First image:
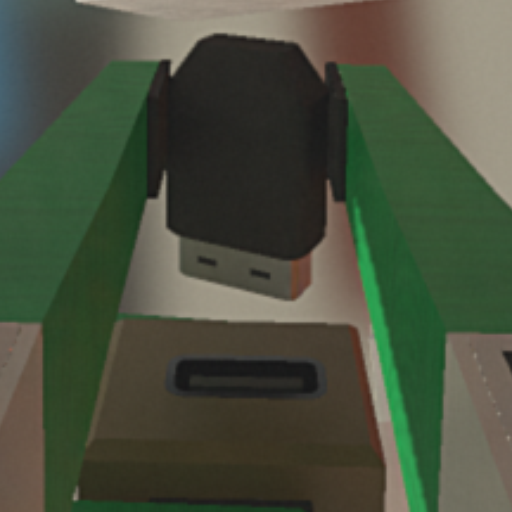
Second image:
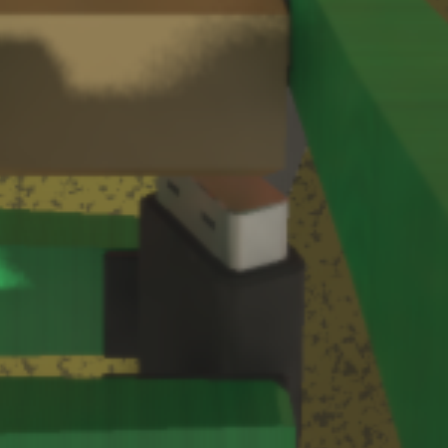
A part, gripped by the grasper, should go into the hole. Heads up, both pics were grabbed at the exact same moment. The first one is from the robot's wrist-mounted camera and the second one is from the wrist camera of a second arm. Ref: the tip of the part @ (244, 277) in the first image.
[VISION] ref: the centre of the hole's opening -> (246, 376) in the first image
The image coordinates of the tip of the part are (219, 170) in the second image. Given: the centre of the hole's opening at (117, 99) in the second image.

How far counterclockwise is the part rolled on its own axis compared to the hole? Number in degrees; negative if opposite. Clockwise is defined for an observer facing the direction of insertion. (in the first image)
-25

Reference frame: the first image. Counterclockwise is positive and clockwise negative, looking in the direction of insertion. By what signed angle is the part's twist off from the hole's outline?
-25°

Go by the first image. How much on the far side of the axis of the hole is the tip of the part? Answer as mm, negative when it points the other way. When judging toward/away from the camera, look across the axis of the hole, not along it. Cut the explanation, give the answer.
10.9

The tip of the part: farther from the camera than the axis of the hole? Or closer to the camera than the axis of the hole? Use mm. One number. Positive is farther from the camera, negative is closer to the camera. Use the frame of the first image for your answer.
10.9

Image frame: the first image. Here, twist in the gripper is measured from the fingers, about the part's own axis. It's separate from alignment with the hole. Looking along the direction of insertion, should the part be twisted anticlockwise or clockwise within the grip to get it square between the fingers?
anticlockwise
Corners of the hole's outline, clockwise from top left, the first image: (177, 358), (315, 361), (319, 394), (172, 391)
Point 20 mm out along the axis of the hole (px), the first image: (248, 225)
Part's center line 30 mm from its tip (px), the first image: (247, 63)
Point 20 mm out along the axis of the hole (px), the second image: (117, 275)
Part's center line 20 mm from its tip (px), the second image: (216, 344)
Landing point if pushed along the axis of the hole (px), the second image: (220, 100)
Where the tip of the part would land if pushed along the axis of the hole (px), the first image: (243, 331)
